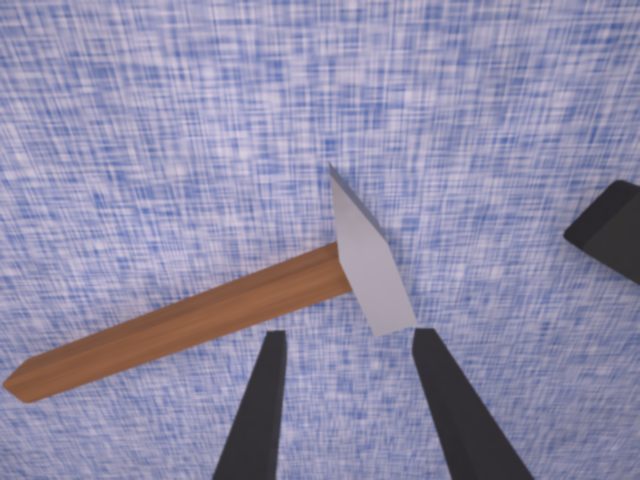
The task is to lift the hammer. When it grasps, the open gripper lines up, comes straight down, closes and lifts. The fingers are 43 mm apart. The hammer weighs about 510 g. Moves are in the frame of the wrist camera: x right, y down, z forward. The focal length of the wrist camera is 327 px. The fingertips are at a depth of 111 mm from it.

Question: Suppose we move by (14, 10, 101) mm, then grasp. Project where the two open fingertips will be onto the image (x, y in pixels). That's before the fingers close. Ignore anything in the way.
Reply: (323, 308) and (389, 307)

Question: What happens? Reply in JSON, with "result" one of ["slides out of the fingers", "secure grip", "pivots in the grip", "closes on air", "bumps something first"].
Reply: {"result": "bumps something first"}

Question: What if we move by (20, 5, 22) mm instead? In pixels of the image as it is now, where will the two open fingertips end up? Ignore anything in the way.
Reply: (341, 336) and (446, 334)

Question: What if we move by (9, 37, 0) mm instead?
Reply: (312, 449) and (438, 447)

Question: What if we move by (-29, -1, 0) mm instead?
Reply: (200, 339) and (326, 337)
